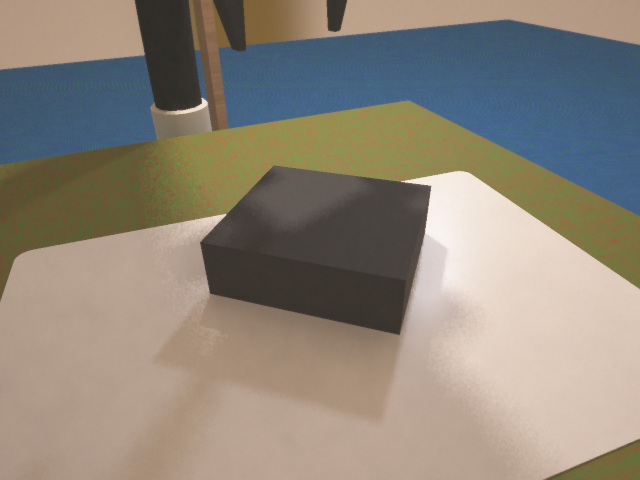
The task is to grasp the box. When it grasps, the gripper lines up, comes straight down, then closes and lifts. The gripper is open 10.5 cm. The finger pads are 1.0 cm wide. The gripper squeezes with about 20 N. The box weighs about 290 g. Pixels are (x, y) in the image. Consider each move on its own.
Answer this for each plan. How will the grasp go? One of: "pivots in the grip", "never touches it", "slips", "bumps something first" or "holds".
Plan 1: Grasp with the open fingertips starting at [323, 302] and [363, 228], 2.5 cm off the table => bumps something first
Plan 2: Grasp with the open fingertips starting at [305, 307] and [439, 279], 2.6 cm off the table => slips
